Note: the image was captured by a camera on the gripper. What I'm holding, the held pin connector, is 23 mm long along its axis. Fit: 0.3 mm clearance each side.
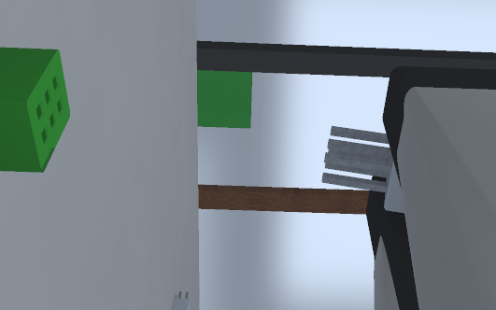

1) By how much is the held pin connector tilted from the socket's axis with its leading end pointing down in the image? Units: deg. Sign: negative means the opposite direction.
-6
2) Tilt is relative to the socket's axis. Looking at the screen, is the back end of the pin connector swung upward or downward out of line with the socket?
downward
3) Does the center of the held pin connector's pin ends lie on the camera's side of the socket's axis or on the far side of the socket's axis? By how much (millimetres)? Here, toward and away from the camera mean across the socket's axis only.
far side, 10.1 mm
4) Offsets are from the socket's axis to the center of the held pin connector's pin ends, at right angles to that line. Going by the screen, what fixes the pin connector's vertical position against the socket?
Bring it higher
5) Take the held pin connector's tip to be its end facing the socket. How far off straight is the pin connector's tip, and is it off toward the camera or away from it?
9°, away from the camera
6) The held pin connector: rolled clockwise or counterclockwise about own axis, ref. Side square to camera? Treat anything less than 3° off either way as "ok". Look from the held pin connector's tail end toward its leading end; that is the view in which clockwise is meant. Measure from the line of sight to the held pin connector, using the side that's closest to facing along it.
counterclockwise
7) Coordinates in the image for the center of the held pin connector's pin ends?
(326, 153)
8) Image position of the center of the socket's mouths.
(50, 109)
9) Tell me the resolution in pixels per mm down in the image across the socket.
7.9
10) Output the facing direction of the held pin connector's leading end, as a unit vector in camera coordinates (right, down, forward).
[-0.98, -0.16, 0.13]
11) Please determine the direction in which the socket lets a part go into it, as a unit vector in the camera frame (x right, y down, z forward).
[-1.00, -0.03, -0.02]
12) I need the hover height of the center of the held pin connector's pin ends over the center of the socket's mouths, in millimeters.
36.4 mm
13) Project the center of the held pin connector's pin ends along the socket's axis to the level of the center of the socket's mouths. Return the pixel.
(73, 144)
